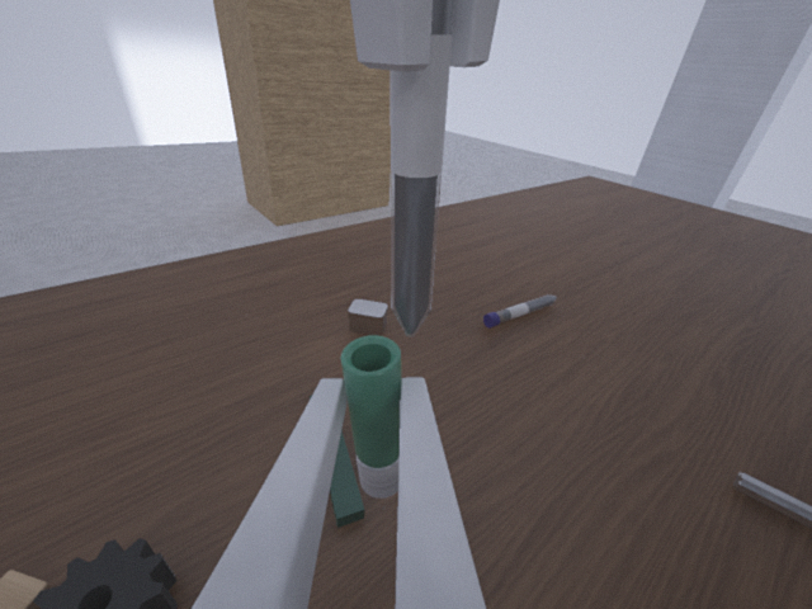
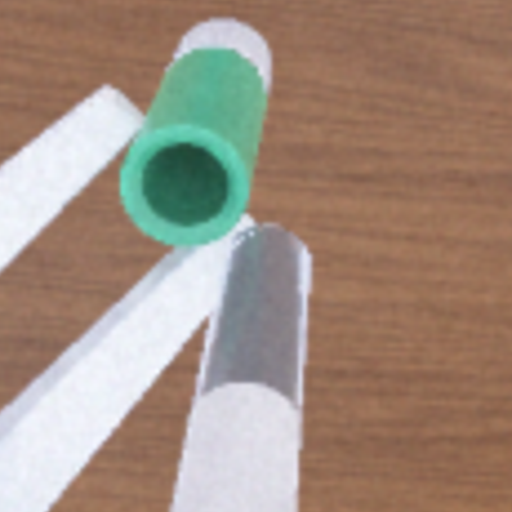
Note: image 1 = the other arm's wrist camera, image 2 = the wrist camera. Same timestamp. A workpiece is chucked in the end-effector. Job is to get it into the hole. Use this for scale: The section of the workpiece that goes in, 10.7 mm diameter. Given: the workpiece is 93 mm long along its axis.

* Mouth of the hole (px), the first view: [370, 353]
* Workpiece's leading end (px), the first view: [410, 333]
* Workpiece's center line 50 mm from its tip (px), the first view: [417, 149]
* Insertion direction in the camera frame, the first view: [0.02, 0.83, 0.56]
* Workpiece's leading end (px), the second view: [270, 231]
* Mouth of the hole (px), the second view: [184, 188]
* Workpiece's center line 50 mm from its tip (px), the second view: [241, 454]
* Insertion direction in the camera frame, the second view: [0.00, -0.42, 0.91]
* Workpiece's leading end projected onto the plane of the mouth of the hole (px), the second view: [271, 223]
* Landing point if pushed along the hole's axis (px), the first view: [410, 341]
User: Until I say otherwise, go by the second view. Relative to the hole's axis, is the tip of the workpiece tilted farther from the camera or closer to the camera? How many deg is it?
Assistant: Closer, 2.9°
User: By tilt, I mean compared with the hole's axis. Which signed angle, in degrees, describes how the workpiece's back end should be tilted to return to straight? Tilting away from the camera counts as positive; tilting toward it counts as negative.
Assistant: -2.9°
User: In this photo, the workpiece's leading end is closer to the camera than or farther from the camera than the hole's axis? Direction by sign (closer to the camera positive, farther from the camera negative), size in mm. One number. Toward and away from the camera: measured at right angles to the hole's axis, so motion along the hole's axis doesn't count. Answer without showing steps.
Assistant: -1.9
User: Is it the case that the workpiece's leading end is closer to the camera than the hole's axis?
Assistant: No
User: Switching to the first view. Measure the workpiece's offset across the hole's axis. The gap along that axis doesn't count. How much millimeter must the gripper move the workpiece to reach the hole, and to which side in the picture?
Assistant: 11.4 mm to the left
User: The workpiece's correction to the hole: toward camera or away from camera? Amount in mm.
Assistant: Toward camera, 4.1 mm.
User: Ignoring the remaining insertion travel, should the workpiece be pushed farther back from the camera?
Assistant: No.
